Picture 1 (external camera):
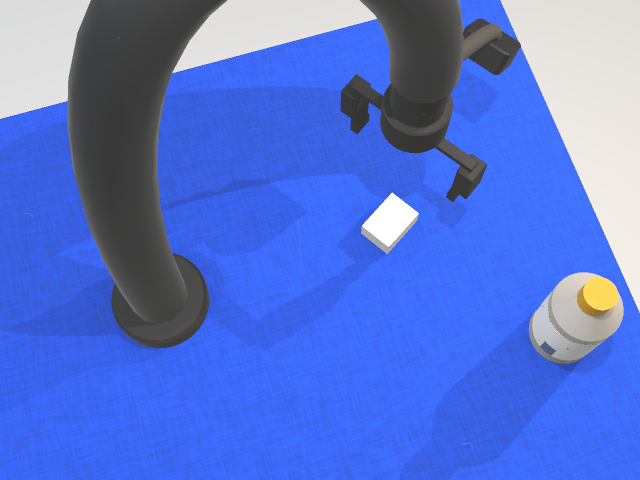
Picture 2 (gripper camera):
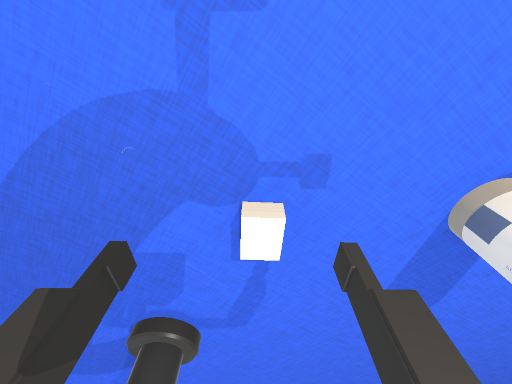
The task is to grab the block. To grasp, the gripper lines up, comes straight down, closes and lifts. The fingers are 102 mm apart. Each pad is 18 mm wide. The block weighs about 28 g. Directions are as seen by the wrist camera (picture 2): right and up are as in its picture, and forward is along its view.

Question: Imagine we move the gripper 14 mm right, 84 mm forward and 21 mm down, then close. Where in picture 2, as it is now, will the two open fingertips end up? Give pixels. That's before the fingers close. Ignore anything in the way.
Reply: (201, 250) and (316, 251)

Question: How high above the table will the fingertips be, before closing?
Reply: 10 mm

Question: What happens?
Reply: It's held firmly, and lifts cleanly.
